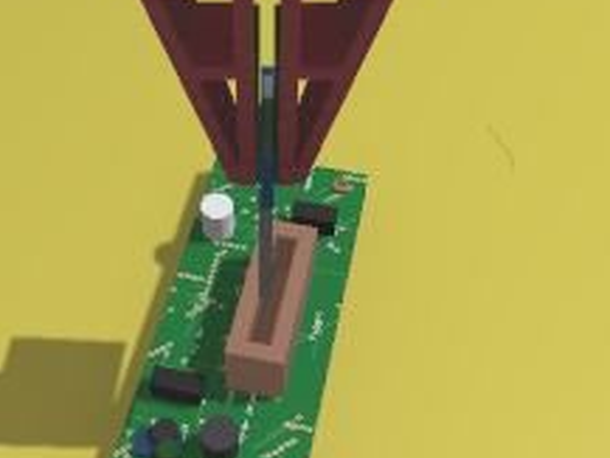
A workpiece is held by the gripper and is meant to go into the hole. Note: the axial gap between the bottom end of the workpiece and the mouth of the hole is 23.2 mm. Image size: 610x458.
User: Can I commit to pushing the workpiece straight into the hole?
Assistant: No. Tilt the workpiece's upper end 7.7 degrees toward the viewer, pivoting on its lower end. Roll it 12.8 degrees clockwise, as seen from its upper end. Move the workpiece 1.7 mm to the right and 7.3 mm away from the viewer. Then guide it straight in.
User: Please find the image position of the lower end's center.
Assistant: [264, 248]
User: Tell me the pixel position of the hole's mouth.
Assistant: [273, 287]
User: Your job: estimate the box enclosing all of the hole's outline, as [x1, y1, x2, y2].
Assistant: [247, 234, 296, 344]
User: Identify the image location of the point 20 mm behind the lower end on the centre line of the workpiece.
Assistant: [266, 165]
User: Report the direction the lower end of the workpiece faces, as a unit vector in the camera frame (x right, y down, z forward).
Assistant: [-0.02, 0.75, 0.66]
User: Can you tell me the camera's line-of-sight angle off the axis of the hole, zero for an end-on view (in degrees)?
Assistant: 34.2
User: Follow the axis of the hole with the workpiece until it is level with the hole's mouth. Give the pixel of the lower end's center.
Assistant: [264, 317]
